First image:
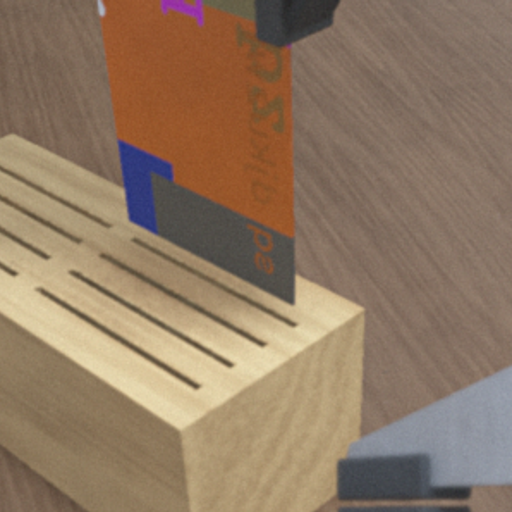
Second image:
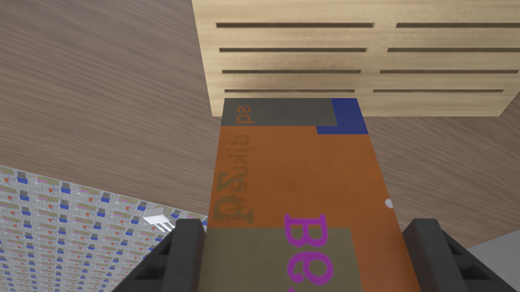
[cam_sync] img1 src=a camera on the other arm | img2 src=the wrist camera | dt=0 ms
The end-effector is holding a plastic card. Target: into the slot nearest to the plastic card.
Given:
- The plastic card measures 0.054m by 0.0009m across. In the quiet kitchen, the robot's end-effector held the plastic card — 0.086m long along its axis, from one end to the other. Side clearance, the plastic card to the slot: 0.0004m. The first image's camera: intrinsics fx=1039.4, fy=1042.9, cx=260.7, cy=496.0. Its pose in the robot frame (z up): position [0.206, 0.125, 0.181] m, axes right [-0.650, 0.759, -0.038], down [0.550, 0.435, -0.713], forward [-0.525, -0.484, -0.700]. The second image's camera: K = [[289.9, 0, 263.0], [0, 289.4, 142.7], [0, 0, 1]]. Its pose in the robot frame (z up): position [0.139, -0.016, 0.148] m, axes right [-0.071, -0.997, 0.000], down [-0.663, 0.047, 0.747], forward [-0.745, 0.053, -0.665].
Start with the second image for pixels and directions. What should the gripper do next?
It's lined up and straight, so slide it straight in.

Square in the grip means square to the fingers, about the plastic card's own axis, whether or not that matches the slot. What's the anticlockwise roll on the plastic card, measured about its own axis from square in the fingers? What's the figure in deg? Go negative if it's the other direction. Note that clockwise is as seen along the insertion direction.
0
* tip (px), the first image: (207, 261)
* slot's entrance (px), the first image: (208, 278)
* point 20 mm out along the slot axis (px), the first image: (202, 198)
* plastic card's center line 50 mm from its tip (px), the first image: (188, 33)
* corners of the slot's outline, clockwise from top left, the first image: (130, 239), (135, 236), (297, 322), (291, 326)
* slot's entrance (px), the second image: (289, 91)
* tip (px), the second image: (290, 98)
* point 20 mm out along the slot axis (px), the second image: (293, 124)
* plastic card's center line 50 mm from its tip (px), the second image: (301, 207)
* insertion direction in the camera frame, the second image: [0.00, -0.75, 0.67]
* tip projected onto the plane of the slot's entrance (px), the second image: (289, 91)
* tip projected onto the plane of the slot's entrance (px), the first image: (208, 278)
